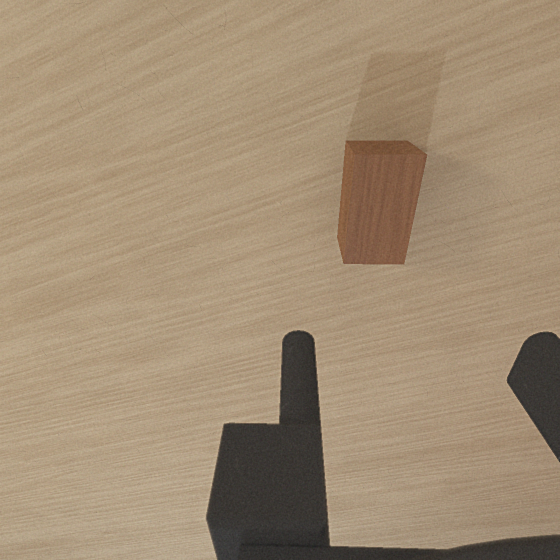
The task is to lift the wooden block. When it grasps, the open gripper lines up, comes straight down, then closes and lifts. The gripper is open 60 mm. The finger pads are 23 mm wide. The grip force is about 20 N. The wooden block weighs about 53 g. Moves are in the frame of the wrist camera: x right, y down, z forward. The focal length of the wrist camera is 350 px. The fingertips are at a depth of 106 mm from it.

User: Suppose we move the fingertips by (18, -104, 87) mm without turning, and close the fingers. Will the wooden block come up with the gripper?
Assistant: Yes

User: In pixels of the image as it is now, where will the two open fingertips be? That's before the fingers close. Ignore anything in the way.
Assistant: (331, 137) and (441, 135)
